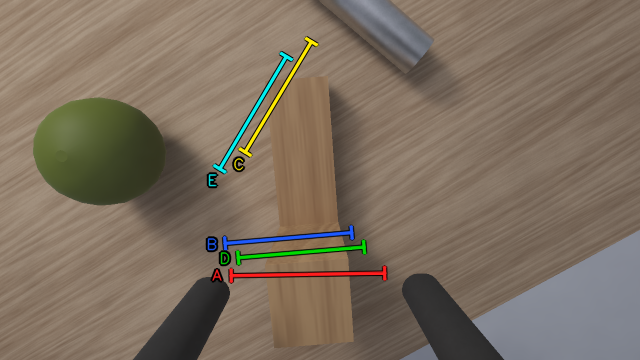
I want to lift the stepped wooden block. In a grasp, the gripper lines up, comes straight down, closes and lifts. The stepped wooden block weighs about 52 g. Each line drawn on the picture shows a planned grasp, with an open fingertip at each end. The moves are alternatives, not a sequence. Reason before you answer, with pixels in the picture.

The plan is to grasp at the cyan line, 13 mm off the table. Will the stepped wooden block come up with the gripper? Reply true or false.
Open fingertips: (219, 168) and (286, 56)
Way in: clear.
The fingers overlap it by 3 mm from their tips.
They meet a corner or a slope.
That's too steep for friction to hold.
Answer: false

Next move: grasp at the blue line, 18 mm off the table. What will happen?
Open fingertips: (225, 243) and (351, 232)
Way in: clear.
The fingers overlap it by 42 mm from their tips.
Width at the pads: 28 mm
Once gripped, the pads press on it about 5° from head-on.
Weight: about 52 g
Center of mass: (308, 221), 6 mm horizontally from the middle of where it's gripped
The pads can hold that.
Answer: It's held firmly, and lifts cleanly.

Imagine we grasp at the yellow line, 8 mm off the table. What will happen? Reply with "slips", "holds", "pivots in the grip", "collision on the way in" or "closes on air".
Open fingertips: (245, 152) and (311, 41)
Way in: clear.
The fingers overlap it by 8 mm from their tips.
They meet a corner or a slope.
That's too steep for friction to hold.
Answer: slips
